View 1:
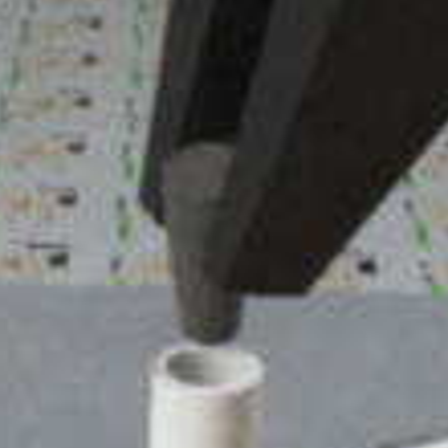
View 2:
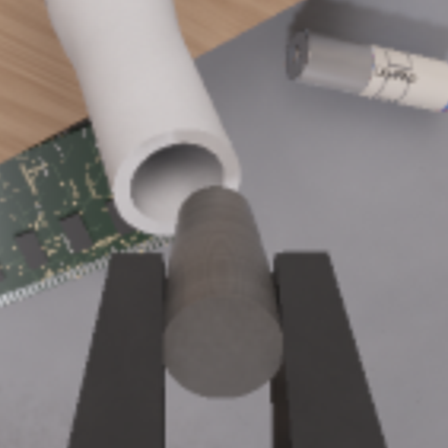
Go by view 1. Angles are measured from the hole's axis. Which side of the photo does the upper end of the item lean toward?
The left.
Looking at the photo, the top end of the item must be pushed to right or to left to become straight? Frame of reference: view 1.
right
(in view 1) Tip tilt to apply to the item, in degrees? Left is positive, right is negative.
+2°
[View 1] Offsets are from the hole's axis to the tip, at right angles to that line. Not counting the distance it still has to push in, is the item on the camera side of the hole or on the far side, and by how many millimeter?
On the far side, 4.5 mm.
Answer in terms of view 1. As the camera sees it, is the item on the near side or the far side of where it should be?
the far side
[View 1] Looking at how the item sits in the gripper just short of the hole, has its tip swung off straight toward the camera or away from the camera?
Its tip has swung 16° away from the camera.
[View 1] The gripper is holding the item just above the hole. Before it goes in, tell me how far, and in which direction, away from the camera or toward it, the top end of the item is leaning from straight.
16 degrees, toward the camera
